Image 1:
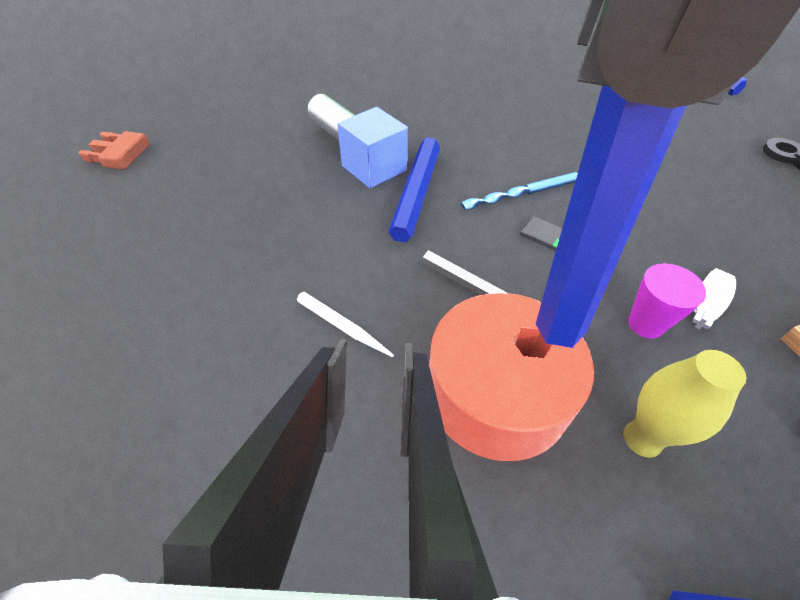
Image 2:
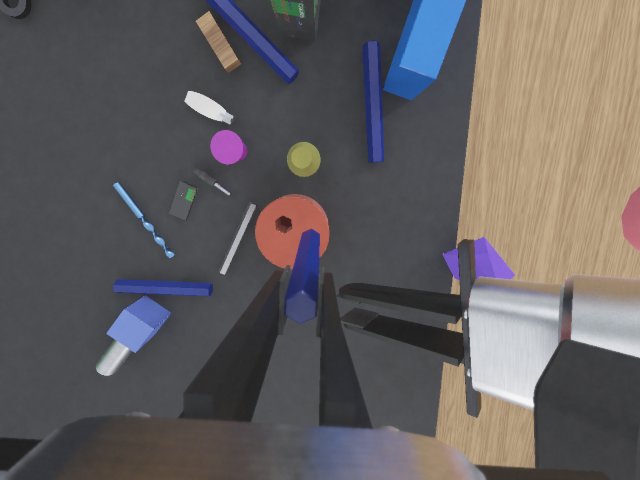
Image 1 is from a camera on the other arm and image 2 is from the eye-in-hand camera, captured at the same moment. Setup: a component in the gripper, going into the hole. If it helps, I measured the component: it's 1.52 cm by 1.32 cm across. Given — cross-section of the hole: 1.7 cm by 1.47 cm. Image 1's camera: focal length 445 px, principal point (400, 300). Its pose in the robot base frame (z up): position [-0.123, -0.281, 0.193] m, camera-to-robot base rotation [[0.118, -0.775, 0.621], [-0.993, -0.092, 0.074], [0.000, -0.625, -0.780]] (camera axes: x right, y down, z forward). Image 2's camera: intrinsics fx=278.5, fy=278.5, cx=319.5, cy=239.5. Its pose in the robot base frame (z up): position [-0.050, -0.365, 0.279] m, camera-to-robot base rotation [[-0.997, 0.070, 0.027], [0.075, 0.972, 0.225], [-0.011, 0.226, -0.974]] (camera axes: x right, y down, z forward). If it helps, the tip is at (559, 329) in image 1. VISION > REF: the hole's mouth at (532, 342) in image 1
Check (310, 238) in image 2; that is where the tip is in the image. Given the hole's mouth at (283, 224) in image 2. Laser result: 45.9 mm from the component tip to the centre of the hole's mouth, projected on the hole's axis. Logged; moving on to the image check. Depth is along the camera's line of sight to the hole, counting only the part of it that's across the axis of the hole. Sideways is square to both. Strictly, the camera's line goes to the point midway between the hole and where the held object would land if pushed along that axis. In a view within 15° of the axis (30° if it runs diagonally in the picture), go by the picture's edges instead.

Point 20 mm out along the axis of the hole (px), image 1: (544, 314)
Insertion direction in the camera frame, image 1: [0.00, 0.63, 0.78]
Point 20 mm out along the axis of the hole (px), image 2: (280, 228)
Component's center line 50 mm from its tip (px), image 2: (307, 263)
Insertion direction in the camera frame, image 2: [0.01, -0.23, 0.97]
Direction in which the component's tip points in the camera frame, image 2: [0.01, -0.29, 0.96]
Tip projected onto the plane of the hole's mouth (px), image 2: (312, 226)
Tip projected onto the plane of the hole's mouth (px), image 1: (527, 396)

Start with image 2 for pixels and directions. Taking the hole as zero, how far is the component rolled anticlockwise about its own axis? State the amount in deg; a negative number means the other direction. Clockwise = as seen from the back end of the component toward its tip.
-9

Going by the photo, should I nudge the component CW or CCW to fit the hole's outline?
Nudge it 9° CCW.

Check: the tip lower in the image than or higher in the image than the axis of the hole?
Lower

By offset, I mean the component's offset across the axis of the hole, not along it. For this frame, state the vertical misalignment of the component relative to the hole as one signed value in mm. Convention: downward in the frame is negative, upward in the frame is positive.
-1.8 mm

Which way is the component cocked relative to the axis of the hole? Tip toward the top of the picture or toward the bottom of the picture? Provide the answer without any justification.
Up

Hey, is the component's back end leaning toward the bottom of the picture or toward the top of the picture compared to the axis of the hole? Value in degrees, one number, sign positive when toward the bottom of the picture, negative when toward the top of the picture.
4
